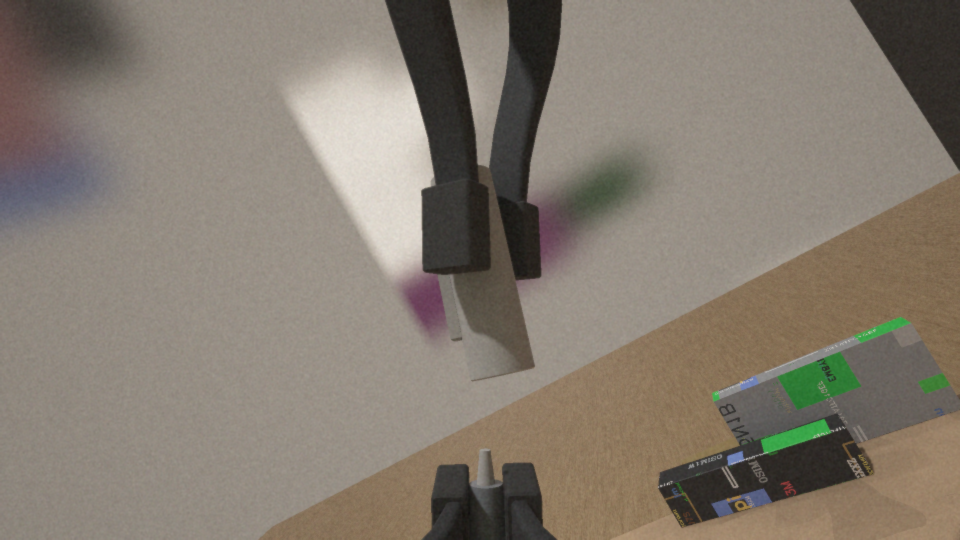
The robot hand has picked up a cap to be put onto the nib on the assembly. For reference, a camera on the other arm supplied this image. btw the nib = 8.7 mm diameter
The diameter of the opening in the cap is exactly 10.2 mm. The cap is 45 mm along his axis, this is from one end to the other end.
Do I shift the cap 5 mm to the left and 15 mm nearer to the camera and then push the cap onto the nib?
Not yet. That move goes the wrong way. Swing the cap's tail end 10° to the right and 4° nearer to the camera, pivoting on its leading end. Shift the cap 5 mm to the left and 15 mm further from the camera. Then guide it straight on.
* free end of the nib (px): (485, 449)
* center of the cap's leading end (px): (503, 374)
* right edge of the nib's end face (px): (490, 449)
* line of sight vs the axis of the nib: 78°
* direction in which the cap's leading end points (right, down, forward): [0.21, 0.96, -0.19]
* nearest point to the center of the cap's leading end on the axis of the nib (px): (482, 370)
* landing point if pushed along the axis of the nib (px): (506, 465)
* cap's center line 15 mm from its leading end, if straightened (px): (500, 304)
